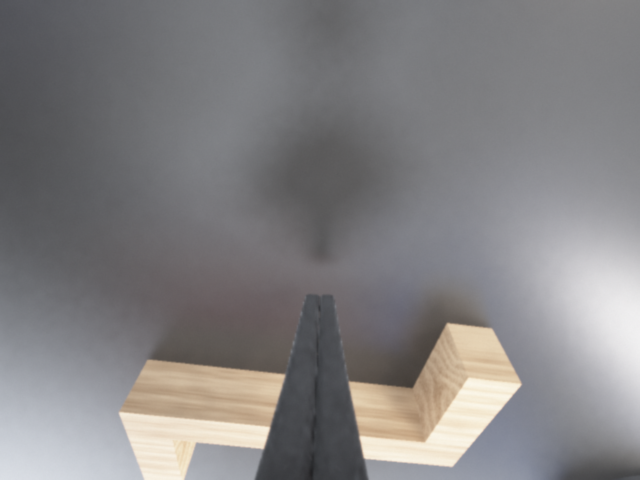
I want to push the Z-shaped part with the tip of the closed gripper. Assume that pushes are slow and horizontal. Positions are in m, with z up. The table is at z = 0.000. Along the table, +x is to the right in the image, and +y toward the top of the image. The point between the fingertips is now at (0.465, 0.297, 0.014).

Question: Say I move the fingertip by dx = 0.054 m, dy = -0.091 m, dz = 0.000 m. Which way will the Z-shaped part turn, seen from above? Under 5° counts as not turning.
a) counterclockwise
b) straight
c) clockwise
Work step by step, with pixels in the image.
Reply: The push goes from (319, 302) to (430, 440).
In the image, it goes mostly down.
The center of mass is at (299, 412). Projected to the push's height, it's at (298, 416).
The push's line passes right of the center of mass.
Pushing down, right of the center of mass, turns it clockwise.
Answer: c

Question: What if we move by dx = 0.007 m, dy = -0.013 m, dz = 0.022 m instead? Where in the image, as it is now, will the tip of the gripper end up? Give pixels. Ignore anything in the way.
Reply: (340, 389)

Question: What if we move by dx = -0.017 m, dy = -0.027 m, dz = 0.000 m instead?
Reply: (274, 353)

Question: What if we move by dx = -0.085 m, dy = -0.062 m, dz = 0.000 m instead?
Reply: (130, 399)

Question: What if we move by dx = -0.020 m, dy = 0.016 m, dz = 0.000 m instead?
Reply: (254, 263)
